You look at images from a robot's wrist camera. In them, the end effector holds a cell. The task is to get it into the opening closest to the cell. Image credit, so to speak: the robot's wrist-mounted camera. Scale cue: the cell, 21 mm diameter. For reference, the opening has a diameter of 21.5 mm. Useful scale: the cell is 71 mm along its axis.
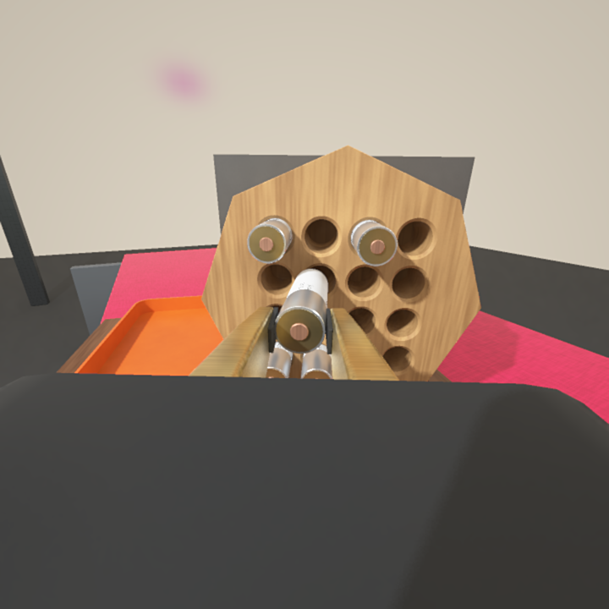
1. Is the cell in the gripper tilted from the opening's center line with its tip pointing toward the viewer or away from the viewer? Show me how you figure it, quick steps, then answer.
If it were straight, the cell would be seen about 18° from end-on
It's seen about 16° from end-on
Its tail end leans 18 - 16 = 2° toward the viewer, so its tip points away from the viewer
=> Away

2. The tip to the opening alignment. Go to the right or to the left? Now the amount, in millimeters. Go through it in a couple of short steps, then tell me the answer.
Tip at [311, 285], opening at [319, 281]
Gap along the axis ≈ 9.9 mm
Pushed straight in, it lands at [311, 280]
Its miss has a component of 8.3 px to the left
Scale that way ≈ 1.5 px/mm
Offset = 8.3 / 1.5 = 5.5 mm
=> Right, 5.5 mm

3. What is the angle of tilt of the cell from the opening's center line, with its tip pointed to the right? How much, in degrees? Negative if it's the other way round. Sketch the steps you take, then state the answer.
Tip at [311, 285]
50 mm back along its center line: [303, 313]
If it were straight, that would be at [307, 317]
The difference has a component of 3.9 px to the left
At about 2.13 px/mm, that's 3.9 / 2.13 = 1.8 mm
Its tail end leans asin(1.8 / 50) = 2° that way, so its tip points to the right
=> 2

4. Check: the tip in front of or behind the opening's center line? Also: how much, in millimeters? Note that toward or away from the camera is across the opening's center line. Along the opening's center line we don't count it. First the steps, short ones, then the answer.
Tip at [311, 285], opening at [319, 281]
Gap along the axis ≈ 9.9 mm
Pushed straight in, it lands at [311, 280]
Its miss has a component of 0.8 px toward the viewer
Scale that way ≈ 1.44 px/mm
Offset = 0.8 / 1.44 = 0.6 mm
=> In front, 0.6 mm

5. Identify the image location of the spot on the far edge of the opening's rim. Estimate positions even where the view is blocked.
[318, 297]

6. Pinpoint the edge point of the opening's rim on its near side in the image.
[321, 266]
